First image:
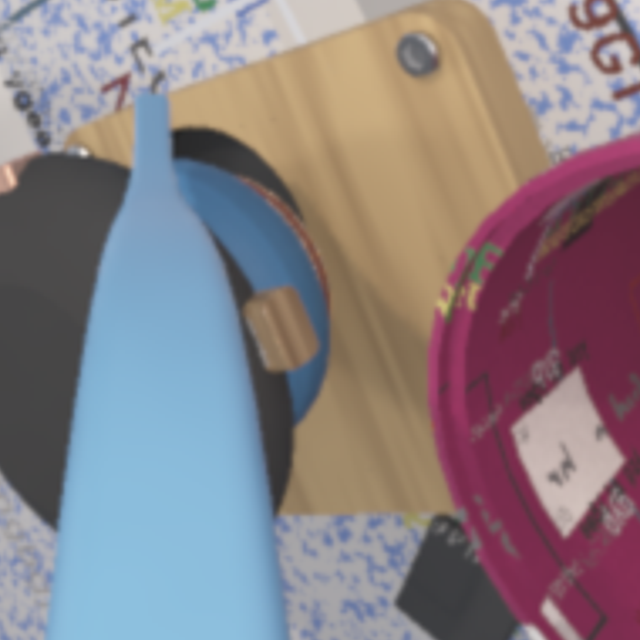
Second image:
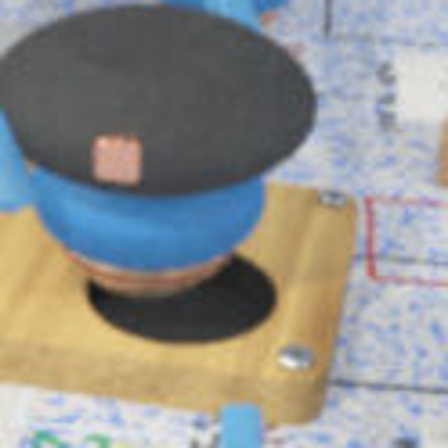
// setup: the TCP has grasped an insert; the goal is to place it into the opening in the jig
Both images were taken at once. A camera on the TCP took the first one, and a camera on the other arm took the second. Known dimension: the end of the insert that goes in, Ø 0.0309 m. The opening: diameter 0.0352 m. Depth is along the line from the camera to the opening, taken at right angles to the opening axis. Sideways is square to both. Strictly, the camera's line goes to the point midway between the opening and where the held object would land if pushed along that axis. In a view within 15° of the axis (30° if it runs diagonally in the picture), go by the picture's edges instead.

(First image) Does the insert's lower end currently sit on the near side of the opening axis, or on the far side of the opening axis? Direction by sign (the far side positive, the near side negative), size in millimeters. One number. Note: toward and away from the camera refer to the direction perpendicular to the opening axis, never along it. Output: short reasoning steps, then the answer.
The first image: leading end at [263, 259], opening at [218, 233]
The second image: leading end at [145, 265], opening at [181, 290]
Let g be the gap along the axis, d the offset away from the first image's camera, and s the offset downward in the first image
s ≈ 6.9 mm
In the first image it looks -3.8 mm out along the axis: 0.73 g + 0.69 d - 0.02 s = -3.8
In the second image it looks -7.0 mm across the axis (right is positive): 1.0 d - 0.08 s = -7.0
Solving: g = 1.1 mm, d = -6.4 mm
Answer: -6.4
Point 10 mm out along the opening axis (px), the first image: [177, 259]
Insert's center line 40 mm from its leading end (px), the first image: [77, 382]
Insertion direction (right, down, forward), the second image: [-0.06, 0.90, 0.43]
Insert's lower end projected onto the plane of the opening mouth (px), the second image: [145, 270]
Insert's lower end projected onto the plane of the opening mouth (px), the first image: [268, 257]
